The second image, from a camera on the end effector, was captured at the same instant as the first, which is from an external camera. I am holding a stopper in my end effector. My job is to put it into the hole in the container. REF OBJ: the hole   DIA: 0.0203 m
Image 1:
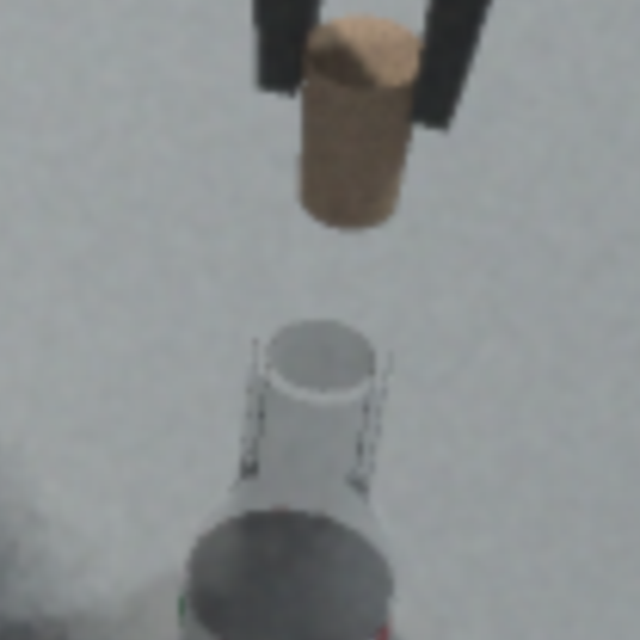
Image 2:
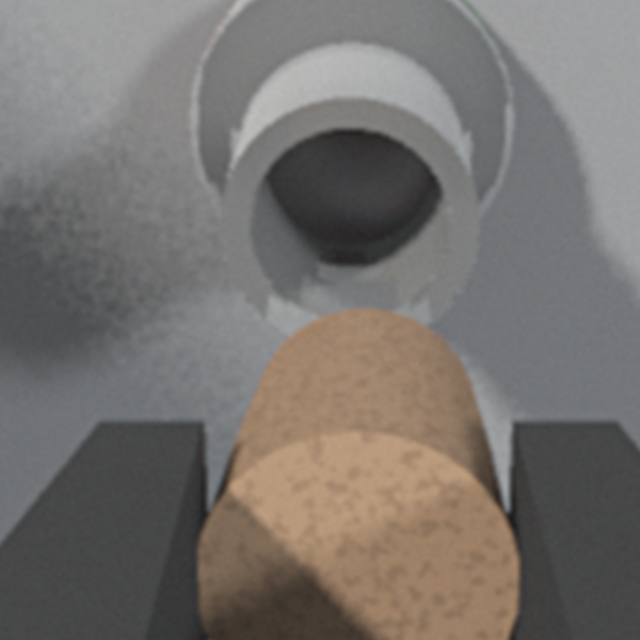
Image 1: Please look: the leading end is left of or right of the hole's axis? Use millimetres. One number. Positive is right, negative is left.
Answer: 0.7
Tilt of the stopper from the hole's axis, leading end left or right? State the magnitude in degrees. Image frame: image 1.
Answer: right, 1.2°
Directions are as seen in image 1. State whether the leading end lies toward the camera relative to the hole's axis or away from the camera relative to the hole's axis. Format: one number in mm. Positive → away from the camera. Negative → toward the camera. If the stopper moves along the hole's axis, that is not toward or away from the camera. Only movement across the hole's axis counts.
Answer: -5.3
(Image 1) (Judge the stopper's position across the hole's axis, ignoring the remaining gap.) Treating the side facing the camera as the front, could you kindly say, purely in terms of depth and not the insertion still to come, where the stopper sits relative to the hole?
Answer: In front of it
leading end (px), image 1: (348, 198)
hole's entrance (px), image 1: (321, 355)
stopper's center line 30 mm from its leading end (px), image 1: (364, 60)
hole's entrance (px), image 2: (349, 225)
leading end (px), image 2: (365, 414)
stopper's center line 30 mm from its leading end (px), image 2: (357, 573)
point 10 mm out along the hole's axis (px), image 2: (349, 250)
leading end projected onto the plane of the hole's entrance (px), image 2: (364, 274)
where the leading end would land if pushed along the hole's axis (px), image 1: (322, 375)
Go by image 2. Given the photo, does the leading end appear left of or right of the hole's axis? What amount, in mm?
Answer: right, 1.4 mm
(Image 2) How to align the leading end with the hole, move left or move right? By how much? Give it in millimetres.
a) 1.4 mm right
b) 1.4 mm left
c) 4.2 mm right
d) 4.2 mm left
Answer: b
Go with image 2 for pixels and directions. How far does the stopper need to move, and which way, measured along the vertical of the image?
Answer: 5.2 mm toward the top
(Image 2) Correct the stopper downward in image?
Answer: No
